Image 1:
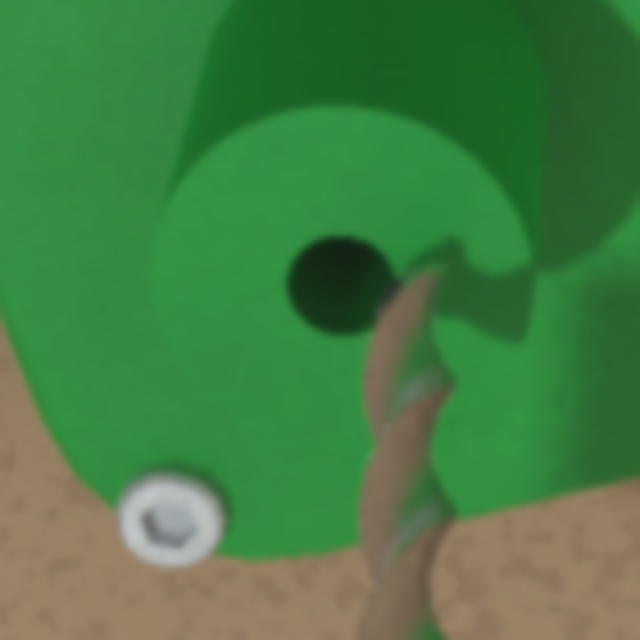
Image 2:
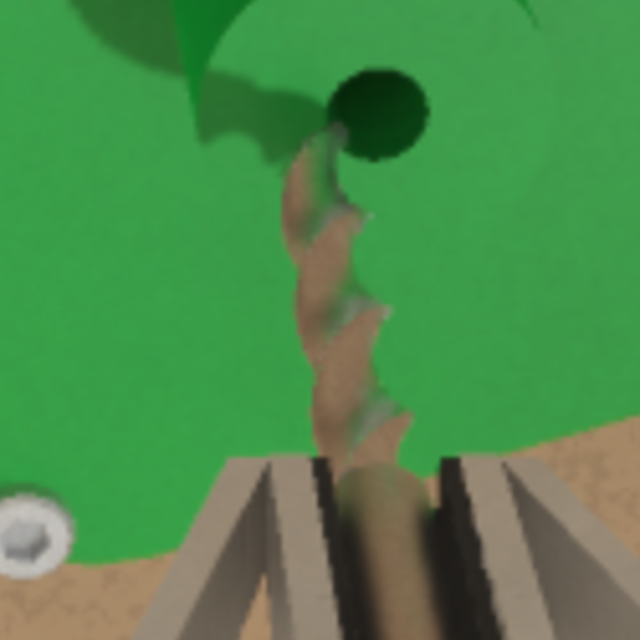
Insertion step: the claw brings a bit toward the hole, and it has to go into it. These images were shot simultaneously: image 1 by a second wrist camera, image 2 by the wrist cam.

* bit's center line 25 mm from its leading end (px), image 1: (407, 599)
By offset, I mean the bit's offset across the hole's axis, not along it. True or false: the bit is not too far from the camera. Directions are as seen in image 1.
True
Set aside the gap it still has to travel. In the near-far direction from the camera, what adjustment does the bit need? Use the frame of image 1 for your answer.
Move it farther from the camera.
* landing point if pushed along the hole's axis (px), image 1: (414, 269)
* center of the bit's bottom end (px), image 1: (412, 291)
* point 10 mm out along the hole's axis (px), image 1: (325, 383)
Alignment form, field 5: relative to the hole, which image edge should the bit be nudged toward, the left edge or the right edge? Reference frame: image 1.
Left edge
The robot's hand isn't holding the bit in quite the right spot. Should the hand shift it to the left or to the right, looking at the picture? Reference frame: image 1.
It should shift it to the left.
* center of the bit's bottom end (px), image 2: (313, 154)
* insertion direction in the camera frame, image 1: [0.06, -0.54, 0.84]
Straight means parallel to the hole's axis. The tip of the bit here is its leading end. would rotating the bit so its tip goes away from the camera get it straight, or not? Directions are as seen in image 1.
yes
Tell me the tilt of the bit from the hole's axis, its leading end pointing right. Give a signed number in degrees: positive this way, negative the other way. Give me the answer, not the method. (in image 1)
-3
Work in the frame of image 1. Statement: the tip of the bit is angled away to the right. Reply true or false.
false
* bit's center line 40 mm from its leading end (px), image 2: (384, 538)
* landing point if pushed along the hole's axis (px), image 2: (308, 133)
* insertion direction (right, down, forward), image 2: [-0.06, -0.47, 0.88]
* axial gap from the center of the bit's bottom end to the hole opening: 2.3 mm
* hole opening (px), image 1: (341, 286)
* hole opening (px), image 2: (377, 114)
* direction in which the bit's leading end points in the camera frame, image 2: [-0.01, -0.41, 0.91]
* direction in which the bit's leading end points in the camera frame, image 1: [0.01, -0.60, 0.80]
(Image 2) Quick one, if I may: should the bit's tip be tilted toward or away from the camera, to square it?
Toward
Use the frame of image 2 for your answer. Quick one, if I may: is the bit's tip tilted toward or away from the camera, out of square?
Away
